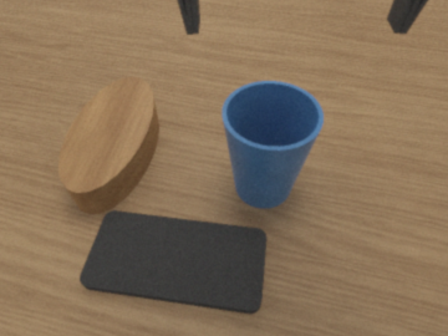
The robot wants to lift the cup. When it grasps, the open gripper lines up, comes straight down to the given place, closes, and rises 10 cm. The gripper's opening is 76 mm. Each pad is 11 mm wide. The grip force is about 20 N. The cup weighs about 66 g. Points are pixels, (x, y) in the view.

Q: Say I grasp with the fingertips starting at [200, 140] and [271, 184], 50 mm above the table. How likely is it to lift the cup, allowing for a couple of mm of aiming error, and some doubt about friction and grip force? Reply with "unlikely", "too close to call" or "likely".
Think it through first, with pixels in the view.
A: Way in: a finger hits the cup at [281, 146].
Answer: unlikely
